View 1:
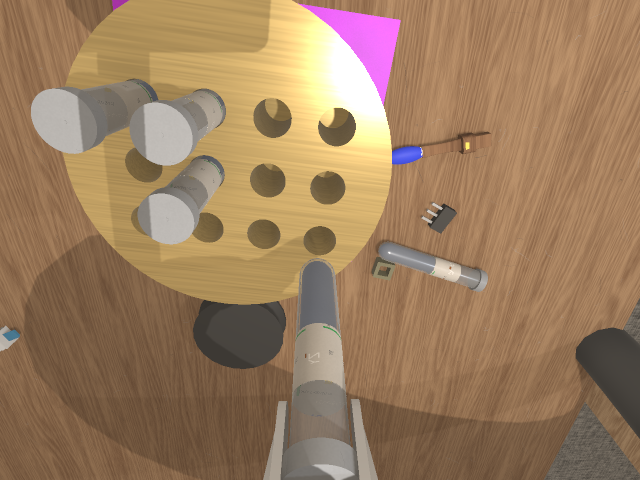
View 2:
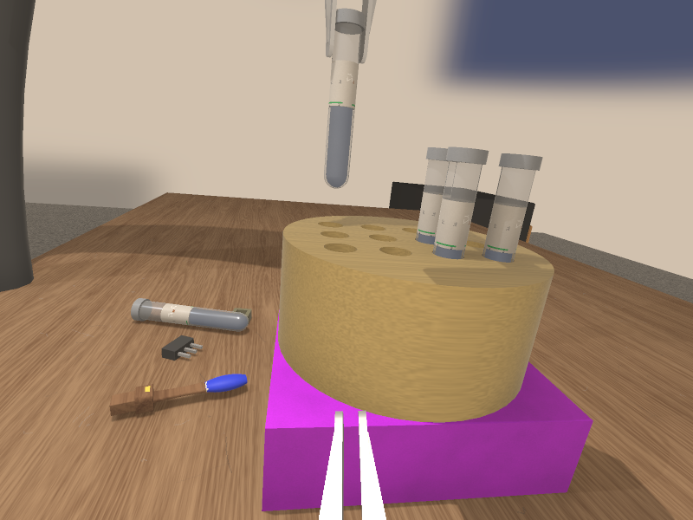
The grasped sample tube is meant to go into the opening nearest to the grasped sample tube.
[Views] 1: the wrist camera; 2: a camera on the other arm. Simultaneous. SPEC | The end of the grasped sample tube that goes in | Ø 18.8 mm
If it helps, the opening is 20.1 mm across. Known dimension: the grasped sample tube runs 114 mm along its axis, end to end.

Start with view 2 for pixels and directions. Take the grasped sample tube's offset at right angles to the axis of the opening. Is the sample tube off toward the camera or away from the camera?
away from the camera
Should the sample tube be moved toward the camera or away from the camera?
toward the camera
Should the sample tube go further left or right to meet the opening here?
left
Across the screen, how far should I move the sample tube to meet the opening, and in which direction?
1.3 mm to the left
